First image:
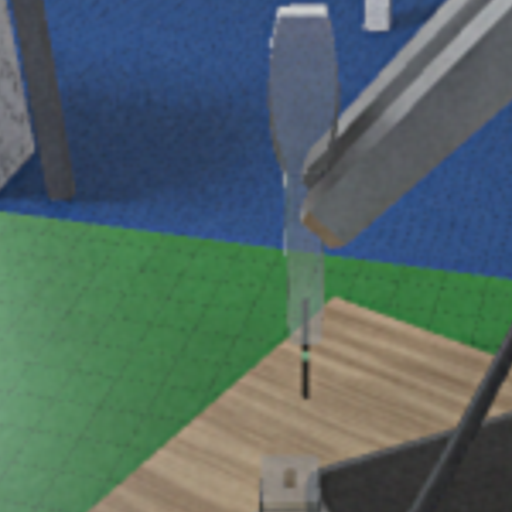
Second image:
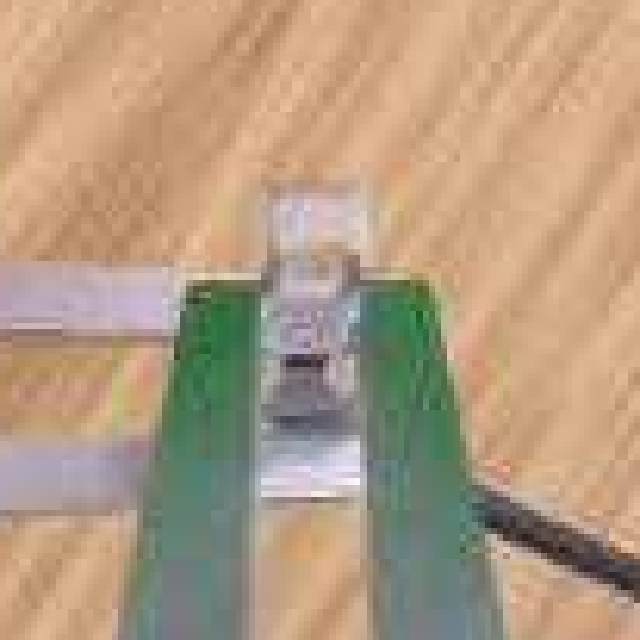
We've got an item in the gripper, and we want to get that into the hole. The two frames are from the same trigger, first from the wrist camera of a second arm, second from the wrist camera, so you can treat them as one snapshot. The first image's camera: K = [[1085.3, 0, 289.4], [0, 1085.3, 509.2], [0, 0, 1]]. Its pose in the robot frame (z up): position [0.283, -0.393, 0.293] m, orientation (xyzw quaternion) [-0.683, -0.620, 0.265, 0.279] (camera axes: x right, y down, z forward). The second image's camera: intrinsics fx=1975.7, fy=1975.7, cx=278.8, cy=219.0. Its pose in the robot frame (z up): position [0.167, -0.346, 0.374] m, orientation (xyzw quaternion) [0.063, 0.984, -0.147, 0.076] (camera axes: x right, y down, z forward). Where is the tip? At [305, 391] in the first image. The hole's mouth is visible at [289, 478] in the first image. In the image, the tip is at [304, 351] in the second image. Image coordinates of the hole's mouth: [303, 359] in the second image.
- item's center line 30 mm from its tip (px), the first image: [303, 114]
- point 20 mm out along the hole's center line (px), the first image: [289, 323]
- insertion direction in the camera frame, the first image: [0.00, 0.81, 0.59]
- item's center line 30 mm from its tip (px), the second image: [310, 253]
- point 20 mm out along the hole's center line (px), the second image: [302, 307]
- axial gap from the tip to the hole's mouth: 12 mm
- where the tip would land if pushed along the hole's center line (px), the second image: [304, 379]
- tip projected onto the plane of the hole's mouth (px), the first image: [304, 477]
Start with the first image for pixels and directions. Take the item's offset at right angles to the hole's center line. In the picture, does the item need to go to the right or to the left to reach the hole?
It needs to go to the left.
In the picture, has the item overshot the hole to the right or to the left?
It has overshot to the right.
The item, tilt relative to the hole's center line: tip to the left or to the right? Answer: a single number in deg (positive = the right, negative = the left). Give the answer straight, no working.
1
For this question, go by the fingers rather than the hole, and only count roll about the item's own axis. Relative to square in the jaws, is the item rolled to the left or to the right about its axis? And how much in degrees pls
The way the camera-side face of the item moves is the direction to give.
Hard to tell from this view: somewhere between 19 degrees left and 18 degrees right. I'd look again from closer, or from another side.
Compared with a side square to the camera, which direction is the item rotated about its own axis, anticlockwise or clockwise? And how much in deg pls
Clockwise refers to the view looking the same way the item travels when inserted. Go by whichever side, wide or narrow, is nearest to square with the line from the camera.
Unclear from this view: probably between 13 degrees clockwise and 34 degrees anticlockwise. I'd look again from closer, or from another side.
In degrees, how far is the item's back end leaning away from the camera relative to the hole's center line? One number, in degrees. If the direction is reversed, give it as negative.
1
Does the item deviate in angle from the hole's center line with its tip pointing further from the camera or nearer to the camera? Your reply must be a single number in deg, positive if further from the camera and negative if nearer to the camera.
-1
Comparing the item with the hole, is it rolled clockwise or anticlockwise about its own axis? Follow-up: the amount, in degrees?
Unclear from this view: somewhere between 5 degrees clockwise and 31 degrees anticlockwise. A closer look or another angle would help.
